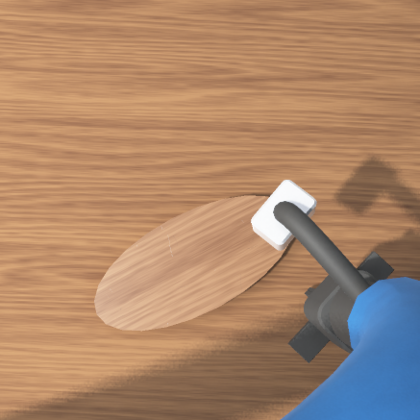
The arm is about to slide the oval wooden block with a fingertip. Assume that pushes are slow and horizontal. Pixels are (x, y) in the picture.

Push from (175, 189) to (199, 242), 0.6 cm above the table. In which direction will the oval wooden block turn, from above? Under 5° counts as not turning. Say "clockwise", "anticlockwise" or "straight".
clockwise
